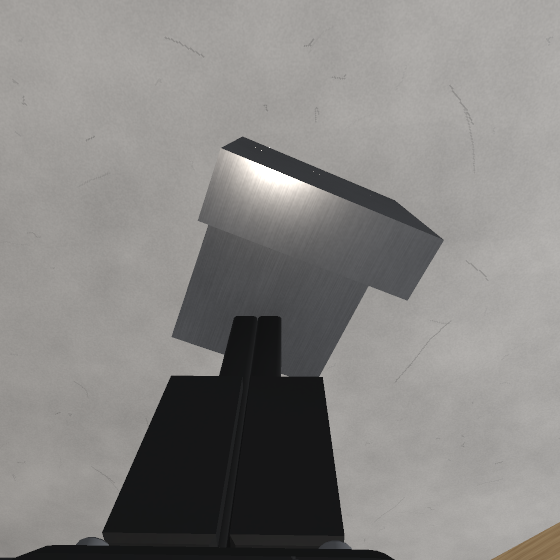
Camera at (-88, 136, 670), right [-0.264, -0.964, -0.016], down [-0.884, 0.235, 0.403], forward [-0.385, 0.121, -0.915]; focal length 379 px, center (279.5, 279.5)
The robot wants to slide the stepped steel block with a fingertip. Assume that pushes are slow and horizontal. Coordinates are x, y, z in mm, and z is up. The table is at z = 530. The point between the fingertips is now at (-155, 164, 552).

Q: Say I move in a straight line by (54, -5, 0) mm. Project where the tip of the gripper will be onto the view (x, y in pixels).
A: (222, 179)

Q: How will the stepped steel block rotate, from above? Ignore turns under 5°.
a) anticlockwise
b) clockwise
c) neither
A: b

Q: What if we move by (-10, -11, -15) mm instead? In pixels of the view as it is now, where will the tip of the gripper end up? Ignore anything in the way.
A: (294, 325)

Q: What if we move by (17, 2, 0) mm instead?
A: (236, 292)

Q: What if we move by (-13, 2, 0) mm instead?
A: (263, 361)

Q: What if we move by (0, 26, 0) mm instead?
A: (190, 347)

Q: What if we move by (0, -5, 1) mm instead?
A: (270, 330)

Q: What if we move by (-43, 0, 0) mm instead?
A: (288, 419)
